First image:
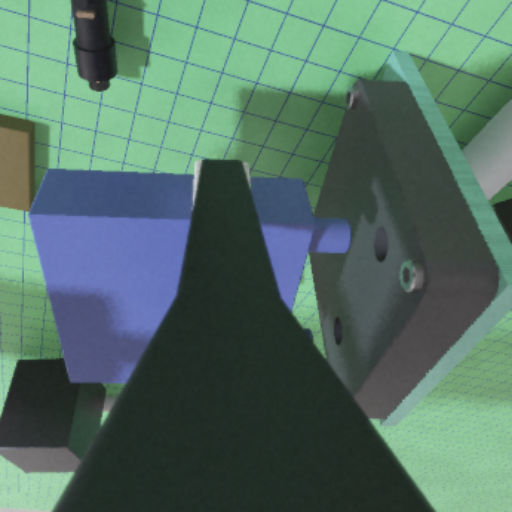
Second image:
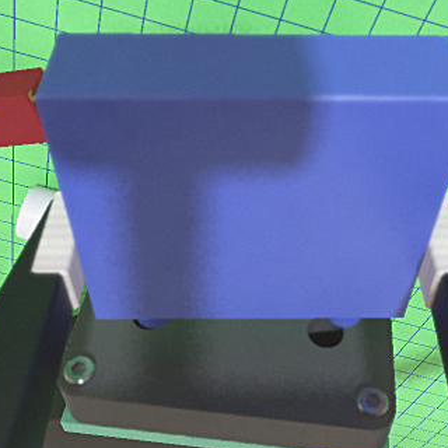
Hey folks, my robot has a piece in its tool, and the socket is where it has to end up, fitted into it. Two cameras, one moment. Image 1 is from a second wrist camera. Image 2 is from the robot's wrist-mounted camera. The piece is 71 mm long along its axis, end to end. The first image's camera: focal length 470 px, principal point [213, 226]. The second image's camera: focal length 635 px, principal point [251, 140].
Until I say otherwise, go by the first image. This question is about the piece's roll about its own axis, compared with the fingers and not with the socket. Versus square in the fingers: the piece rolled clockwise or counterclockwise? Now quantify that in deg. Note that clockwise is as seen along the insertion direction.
counterclockwise, 1°
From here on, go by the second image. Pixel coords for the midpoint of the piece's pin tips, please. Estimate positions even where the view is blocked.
[249, 313]
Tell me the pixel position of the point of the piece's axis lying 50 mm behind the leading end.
[254, 158]
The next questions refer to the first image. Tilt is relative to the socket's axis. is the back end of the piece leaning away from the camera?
no
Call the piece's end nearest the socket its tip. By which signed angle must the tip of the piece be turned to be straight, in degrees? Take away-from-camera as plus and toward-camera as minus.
-2°
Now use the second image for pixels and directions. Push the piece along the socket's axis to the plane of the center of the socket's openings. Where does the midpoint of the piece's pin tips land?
[249, 336]
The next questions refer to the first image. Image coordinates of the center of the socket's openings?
[356, 293]
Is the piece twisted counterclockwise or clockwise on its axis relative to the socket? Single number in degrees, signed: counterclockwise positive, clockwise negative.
+7
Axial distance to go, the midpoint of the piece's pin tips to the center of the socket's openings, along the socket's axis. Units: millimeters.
9.9 mm
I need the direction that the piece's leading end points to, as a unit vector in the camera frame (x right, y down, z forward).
[1.00, 0.03, 0.06]
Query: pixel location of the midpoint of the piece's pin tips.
[326, 295]
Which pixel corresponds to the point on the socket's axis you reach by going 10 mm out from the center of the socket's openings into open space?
[321, 292]
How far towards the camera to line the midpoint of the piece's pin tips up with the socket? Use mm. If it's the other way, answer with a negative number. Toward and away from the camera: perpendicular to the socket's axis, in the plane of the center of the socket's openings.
-4.7
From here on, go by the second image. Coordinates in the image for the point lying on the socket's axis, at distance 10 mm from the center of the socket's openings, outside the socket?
[236, 298]
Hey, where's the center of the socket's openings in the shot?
[236, 322]
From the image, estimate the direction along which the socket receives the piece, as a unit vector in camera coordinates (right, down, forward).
[0.00, 0.74, 0.67]
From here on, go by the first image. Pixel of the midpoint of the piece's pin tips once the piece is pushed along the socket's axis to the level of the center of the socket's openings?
[362, 296]
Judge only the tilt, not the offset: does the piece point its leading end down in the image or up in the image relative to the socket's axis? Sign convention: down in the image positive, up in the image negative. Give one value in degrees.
0
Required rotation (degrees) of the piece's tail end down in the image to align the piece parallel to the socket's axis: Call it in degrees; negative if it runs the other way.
0
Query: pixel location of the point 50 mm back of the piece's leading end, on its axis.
[139, 290]
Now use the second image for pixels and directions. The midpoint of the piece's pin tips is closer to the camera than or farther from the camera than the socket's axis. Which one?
closer
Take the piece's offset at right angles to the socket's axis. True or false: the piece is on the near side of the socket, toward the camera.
True
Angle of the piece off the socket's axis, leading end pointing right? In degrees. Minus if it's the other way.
-1
